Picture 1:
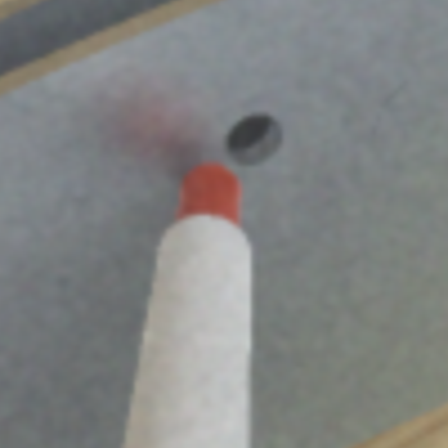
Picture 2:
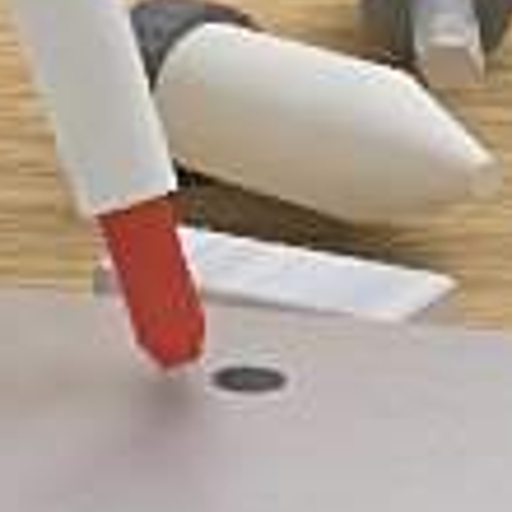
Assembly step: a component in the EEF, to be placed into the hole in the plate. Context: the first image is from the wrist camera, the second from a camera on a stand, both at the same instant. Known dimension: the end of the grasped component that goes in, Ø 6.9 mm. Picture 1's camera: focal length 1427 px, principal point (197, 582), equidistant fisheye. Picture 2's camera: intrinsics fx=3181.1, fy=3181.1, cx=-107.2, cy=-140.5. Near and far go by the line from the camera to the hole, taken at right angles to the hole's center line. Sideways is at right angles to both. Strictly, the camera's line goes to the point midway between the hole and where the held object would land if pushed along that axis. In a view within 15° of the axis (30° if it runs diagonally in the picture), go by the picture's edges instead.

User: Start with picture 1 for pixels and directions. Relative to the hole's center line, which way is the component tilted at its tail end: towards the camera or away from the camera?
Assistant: Towards
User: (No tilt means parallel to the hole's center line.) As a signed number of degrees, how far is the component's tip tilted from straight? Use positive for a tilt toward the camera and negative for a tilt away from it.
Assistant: -13°
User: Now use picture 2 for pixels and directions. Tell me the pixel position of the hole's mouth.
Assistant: (248, 379)
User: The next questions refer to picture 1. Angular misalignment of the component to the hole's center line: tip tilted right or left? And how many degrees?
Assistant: Right, 18°
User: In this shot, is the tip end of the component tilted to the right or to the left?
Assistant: It's tilted to the right.
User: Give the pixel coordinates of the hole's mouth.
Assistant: (254, 140)
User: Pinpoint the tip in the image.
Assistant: (212, 176)
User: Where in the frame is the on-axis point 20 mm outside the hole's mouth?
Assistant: (319, 234)
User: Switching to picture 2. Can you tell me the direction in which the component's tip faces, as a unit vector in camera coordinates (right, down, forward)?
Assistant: [0.30, 0.95, -0.05]
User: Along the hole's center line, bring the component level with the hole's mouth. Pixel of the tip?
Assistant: (181, 378)
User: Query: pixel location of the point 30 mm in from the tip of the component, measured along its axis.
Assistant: (85, 62)
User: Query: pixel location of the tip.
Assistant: (181, 362)
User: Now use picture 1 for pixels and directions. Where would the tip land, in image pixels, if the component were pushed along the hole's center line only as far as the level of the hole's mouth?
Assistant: (207, 169)
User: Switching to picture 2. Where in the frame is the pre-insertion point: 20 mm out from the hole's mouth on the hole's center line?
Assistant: (249, 178)
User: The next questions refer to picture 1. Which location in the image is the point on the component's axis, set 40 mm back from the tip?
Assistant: (191, 395)
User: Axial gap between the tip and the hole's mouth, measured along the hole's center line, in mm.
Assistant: 1.5 mm
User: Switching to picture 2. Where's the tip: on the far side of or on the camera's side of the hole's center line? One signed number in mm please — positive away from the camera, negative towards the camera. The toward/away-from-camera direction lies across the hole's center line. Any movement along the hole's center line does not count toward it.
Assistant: 0.1
